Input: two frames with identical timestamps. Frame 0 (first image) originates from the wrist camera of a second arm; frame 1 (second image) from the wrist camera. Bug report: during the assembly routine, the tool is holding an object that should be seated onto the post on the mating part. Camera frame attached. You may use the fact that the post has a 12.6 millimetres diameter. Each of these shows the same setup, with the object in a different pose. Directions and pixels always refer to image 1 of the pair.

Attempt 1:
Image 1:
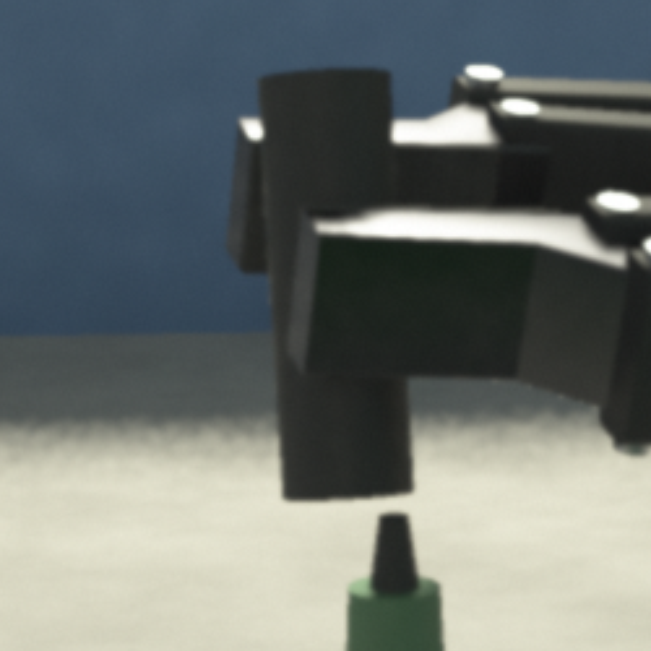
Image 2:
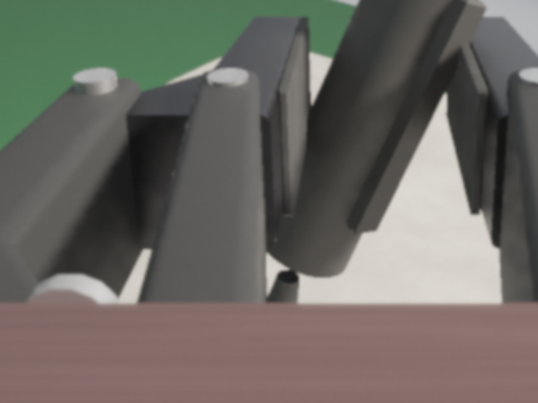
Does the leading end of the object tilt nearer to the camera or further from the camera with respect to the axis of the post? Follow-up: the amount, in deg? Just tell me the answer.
nearer, 10.1°
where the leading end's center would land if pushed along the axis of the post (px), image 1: [349, 516]
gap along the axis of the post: 2 mm

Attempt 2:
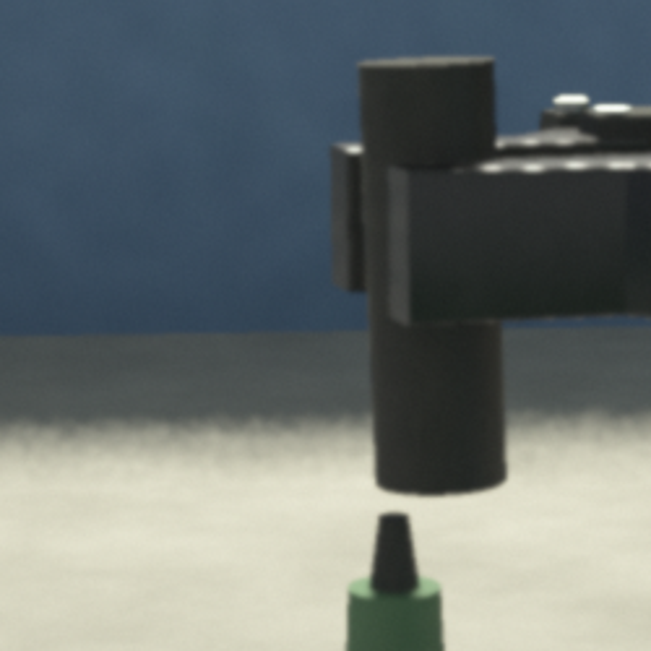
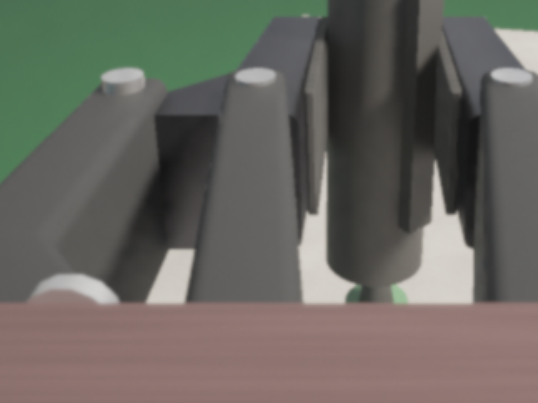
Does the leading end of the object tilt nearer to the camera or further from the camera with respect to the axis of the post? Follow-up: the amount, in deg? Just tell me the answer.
nearer, 0.9°
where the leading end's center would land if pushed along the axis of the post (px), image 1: [441, 512]
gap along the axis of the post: 4 mm

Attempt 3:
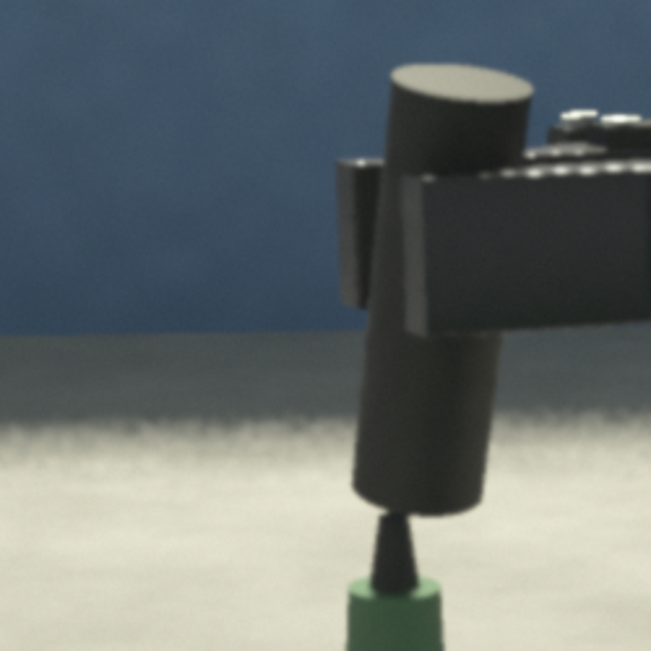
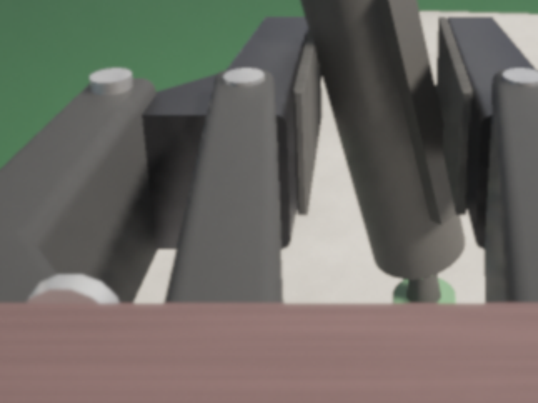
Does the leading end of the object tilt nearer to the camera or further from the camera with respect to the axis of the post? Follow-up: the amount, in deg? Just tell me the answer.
further, 9.2°
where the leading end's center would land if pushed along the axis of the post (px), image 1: [417, 515]
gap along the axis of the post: 3 mm

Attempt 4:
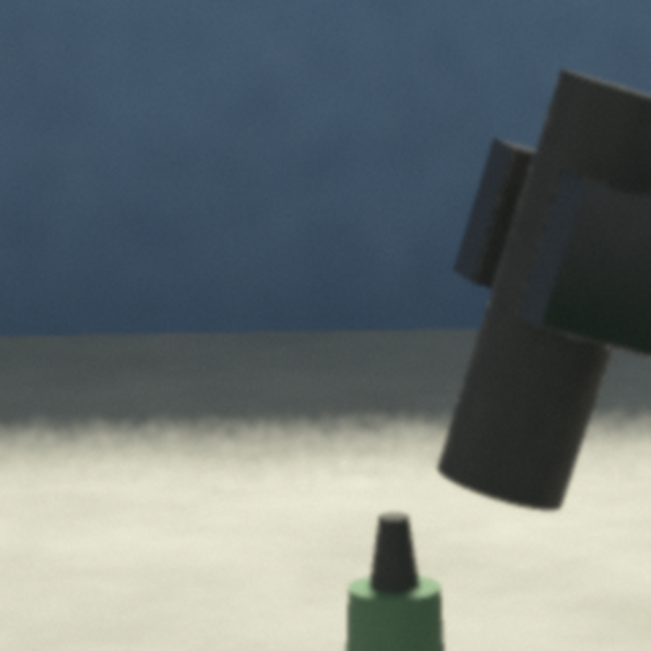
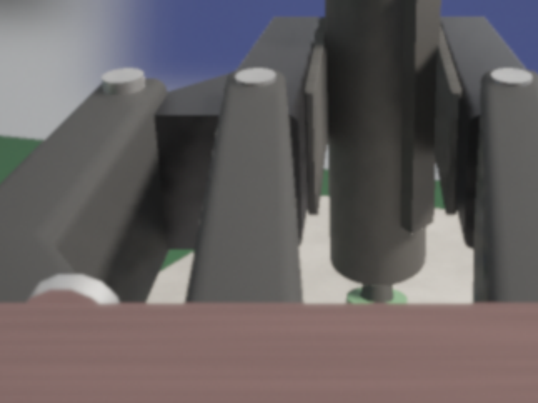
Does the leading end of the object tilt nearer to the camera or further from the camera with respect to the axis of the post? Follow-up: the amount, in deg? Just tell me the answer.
nearer, 1.9°
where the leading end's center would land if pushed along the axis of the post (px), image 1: [498, 509]
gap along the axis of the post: 2 mm
